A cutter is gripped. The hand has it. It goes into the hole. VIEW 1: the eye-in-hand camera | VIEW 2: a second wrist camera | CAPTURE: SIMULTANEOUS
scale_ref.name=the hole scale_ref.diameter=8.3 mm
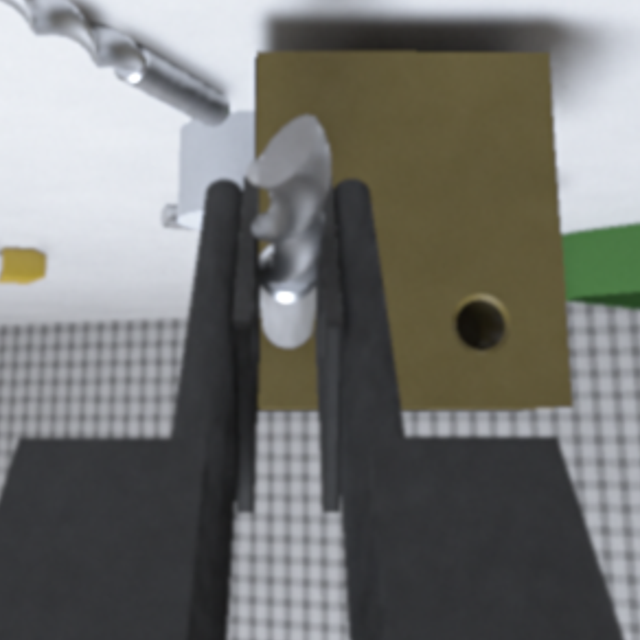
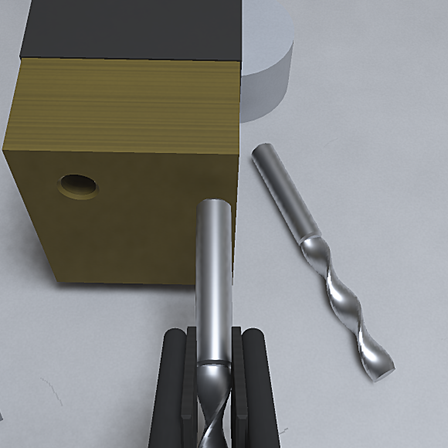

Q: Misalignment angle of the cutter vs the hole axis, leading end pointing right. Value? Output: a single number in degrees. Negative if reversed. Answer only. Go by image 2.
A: -2.1
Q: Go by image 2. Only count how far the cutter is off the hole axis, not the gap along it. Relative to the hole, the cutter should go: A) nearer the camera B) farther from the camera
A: B
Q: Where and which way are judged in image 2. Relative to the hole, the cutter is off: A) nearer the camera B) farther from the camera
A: A
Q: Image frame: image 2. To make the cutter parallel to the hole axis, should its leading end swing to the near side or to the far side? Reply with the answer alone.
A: far side
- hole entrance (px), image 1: [481, 324]
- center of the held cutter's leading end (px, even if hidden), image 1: [288, 323]
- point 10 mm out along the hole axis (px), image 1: [493, 319]
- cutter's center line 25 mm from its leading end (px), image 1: [288, 291]
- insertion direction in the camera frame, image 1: [-0.03, 0.27, 0.96]
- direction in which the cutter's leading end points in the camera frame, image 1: [0.00, 0.36, 0.93]
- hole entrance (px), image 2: [78, 187]
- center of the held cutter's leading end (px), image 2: [213, 205]
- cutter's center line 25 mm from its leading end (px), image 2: [213, 306]
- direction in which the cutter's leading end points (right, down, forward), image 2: [0.00, -0.92, 0.39]
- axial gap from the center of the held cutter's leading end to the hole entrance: 4.3 mm
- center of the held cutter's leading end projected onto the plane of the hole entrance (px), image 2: [214, 189]
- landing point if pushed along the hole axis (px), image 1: [287, 325]
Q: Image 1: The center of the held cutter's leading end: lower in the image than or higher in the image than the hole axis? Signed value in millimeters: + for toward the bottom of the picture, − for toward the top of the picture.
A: 0.2
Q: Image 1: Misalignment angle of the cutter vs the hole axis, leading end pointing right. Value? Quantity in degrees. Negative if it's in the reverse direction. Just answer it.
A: 1.4
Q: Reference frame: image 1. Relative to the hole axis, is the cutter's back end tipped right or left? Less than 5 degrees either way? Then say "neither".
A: neither
